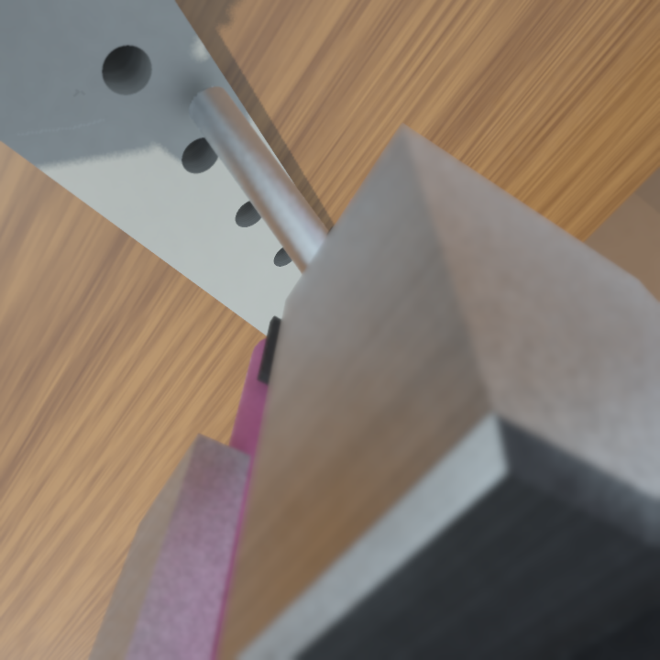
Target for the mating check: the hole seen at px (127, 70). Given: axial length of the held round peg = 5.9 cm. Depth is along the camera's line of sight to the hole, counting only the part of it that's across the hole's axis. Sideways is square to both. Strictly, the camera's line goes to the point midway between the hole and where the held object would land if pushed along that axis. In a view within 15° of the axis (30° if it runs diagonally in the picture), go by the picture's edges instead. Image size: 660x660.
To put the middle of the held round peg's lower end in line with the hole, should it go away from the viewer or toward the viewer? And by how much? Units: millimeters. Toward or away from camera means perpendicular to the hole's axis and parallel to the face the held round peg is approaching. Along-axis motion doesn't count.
11.2 mm toward
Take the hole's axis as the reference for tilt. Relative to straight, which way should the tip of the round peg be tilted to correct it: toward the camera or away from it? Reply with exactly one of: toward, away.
away
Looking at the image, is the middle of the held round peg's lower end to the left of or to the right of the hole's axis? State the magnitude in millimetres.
6.0 mm right
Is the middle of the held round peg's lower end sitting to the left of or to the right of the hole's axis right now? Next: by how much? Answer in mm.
6.0 mm right
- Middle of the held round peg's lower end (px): (205, 100)
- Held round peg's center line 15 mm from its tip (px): (257, 172)
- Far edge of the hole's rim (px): (143, 88)
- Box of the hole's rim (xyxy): [101, 45, 151, 95]
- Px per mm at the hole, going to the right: 6.9
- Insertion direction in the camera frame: [-0.57, -0.71, 0.42]
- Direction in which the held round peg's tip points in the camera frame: [-0.57, -0.81, 0.16]
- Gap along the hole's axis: 2.1 mm
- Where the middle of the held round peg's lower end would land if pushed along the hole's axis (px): (199, 94)
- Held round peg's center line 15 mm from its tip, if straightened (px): (253, 154)
